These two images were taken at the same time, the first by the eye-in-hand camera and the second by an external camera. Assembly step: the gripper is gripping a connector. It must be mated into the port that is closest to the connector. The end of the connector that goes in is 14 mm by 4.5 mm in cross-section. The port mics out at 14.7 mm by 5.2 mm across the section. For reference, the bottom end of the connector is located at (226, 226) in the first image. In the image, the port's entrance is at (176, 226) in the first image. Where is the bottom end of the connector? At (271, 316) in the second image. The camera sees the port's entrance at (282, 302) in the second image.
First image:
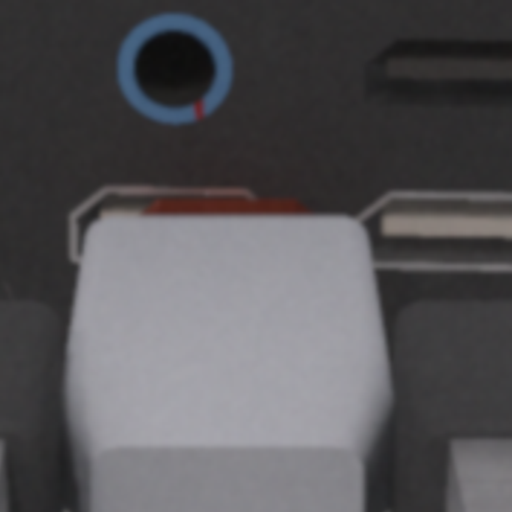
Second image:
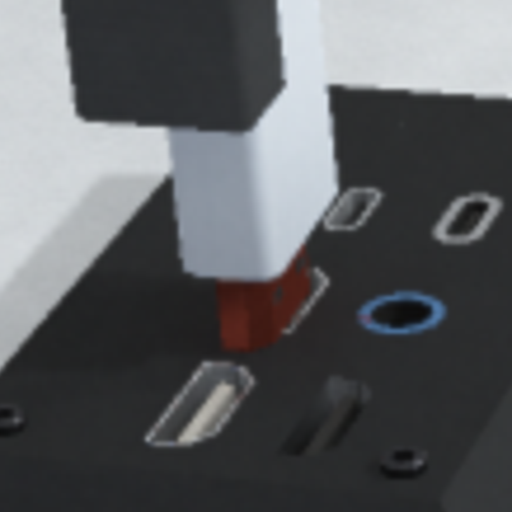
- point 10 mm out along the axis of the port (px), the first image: (166, 284)
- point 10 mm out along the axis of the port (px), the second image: (273, 208)
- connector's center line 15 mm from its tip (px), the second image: (255, 176)
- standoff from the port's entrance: 0.4 mm
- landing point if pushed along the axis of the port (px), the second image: (271, 320)
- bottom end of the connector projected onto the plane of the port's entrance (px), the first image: (226, 223)
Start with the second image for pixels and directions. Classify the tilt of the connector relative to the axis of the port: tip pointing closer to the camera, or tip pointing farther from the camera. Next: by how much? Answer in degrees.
farther, 2°
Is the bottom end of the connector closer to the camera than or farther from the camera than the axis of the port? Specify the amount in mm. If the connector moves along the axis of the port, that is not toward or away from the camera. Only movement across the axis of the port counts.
closer, 3.6 mm
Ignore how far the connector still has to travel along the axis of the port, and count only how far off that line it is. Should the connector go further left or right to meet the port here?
right
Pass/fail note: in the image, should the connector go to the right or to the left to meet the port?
To the right
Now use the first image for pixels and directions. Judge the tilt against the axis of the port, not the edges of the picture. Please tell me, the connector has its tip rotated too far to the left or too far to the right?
Too far to the left.
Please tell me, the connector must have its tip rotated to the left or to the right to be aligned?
To the right.
